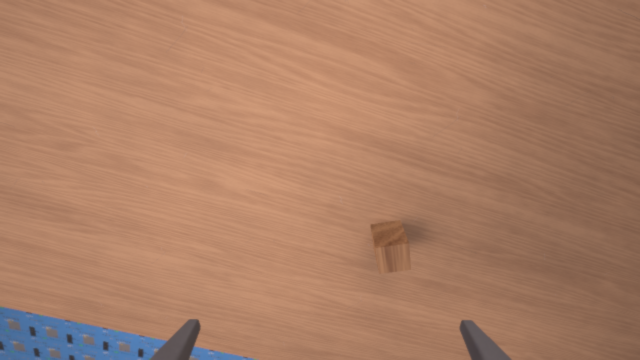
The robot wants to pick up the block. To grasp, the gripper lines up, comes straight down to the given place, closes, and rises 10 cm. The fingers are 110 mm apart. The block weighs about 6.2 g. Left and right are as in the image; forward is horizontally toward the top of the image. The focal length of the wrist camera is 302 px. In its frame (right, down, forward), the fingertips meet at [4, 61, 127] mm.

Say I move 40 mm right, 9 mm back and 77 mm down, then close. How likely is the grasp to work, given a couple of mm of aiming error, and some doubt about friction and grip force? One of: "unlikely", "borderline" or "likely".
likely
